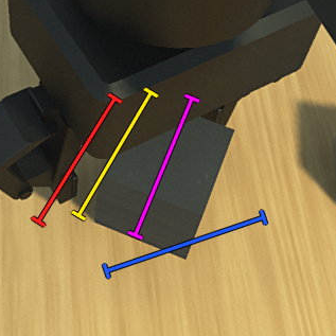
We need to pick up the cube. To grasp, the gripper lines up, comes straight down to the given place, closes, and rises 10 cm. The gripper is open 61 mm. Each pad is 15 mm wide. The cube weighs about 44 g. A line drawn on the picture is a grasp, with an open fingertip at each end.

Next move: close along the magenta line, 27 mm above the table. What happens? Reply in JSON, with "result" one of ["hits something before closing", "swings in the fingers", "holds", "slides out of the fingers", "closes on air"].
{"result": "holds"}
